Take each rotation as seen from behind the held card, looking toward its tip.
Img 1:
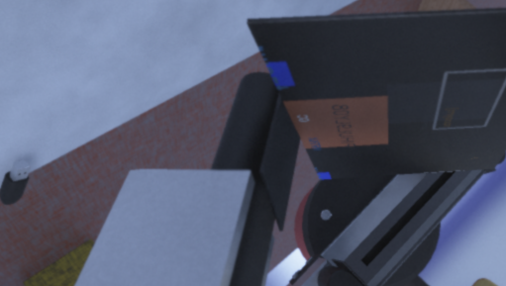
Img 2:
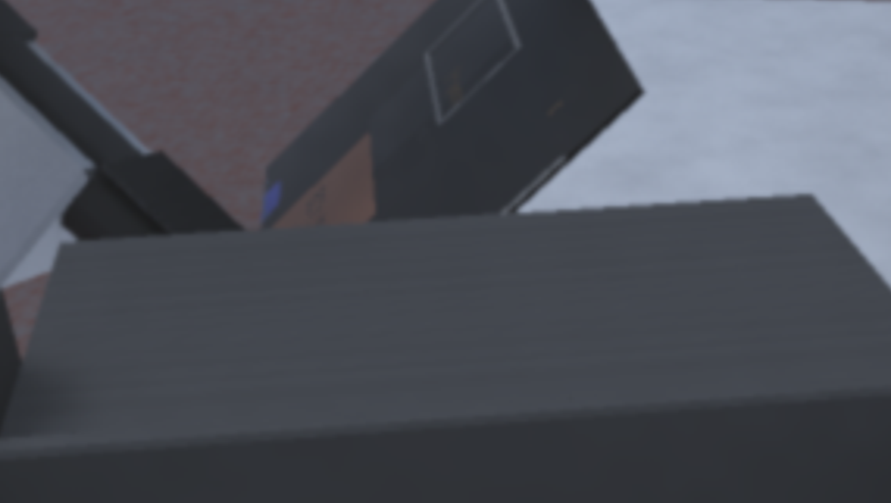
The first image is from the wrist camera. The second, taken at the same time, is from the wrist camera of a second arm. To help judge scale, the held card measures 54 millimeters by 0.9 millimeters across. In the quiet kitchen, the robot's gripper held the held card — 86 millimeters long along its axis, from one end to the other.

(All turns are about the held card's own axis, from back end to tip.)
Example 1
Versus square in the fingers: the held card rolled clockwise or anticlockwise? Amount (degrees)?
4° anticlockwise
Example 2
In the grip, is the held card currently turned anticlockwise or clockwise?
anticlockwise
